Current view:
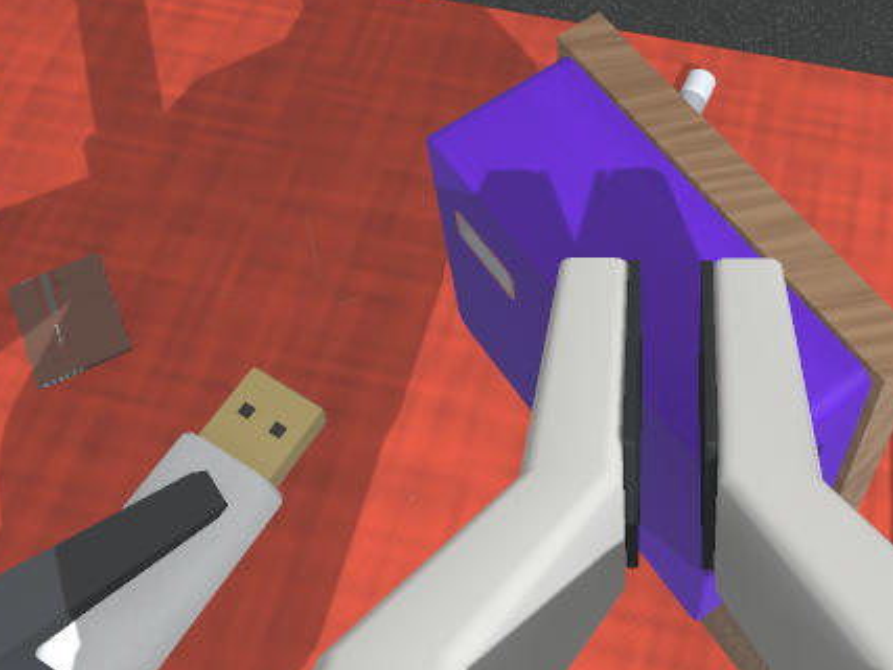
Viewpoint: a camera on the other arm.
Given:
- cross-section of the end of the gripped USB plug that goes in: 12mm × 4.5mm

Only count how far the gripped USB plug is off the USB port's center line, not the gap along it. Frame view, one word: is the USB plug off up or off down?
down

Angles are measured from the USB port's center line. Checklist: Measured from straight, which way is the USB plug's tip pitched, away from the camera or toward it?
The tip is pitched 11° away from the camera.

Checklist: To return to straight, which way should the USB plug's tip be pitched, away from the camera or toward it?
The tip should be pitched 11° toward the camera.

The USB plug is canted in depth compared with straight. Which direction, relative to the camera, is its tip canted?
Away from the camera

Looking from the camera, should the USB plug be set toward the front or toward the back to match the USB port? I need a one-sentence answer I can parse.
It should be set toward the front.

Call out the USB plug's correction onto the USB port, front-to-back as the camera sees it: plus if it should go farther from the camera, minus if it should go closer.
-3.6 mm

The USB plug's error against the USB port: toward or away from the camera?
Away

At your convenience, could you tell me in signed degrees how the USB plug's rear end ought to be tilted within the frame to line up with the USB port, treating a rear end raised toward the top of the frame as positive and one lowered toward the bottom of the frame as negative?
+20°

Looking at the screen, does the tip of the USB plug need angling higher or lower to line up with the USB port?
Lower

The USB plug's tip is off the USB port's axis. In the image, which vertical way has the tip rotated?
Up
